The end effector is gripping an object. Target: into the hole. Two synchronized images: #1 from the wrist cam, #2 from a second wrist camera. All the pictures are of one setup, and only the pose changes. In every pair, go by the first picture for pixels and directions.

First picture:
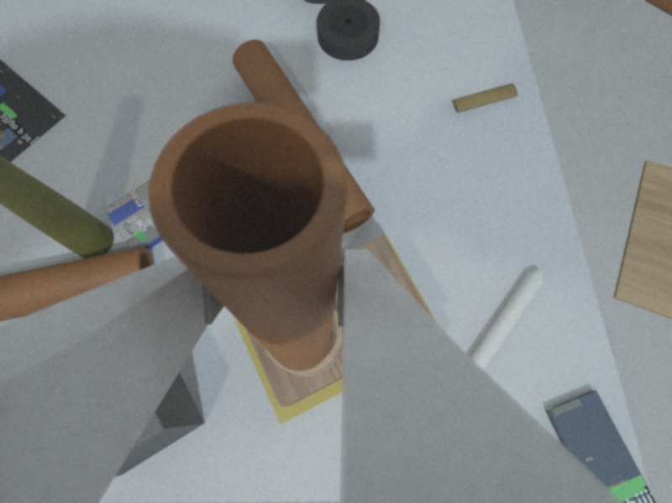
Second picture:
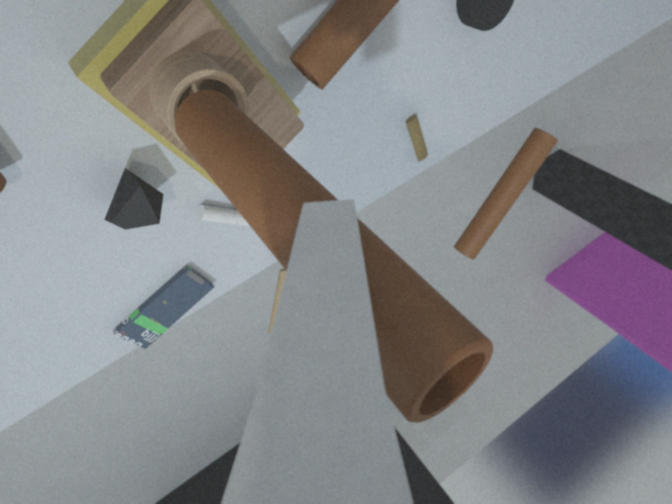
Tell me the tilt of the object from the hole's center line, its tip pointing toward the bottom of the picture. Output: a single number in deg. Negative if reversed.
1
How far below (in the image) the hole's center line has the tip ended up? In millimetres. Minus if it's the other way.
4.0
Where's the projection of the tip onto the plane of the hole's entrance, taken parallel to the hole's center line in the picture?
[301, 341]
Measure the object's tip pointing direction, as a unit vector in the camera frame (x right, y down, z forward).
[-0.03, 0.32, 0.95]

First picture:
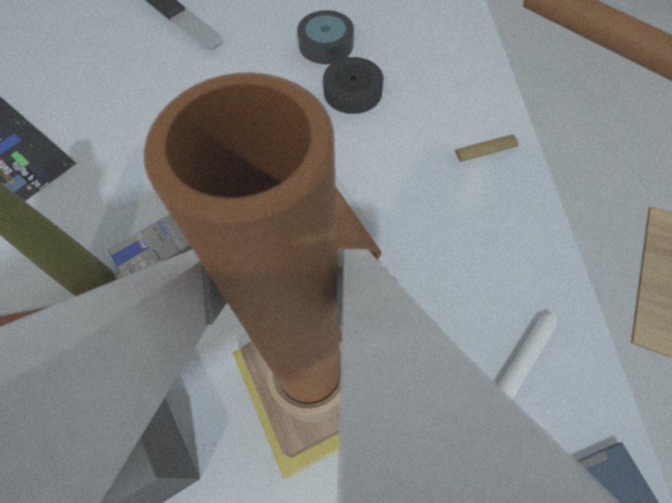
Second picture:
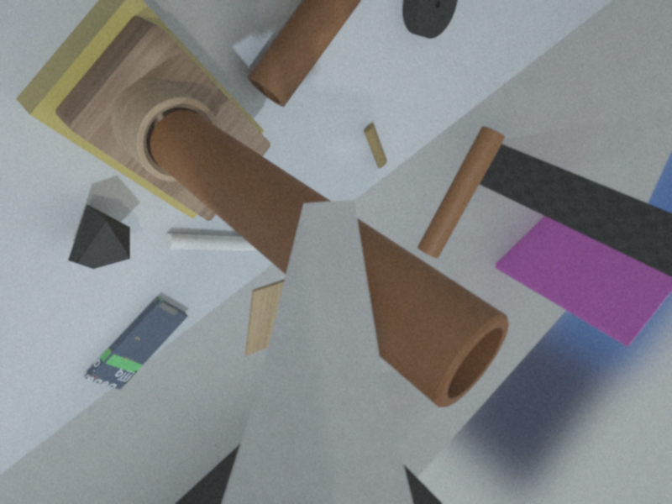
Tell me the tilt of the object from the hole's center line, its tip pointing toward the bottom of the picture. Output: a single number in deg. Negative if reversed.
0
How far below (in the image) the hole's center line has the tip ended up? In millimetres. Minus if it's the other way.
0.0
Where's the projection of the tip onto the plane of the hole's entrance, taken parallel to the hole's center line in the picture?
[309, 369]
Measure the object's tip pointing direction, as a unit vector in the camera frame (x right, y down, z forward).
[0.01, 0.45, 0.89]
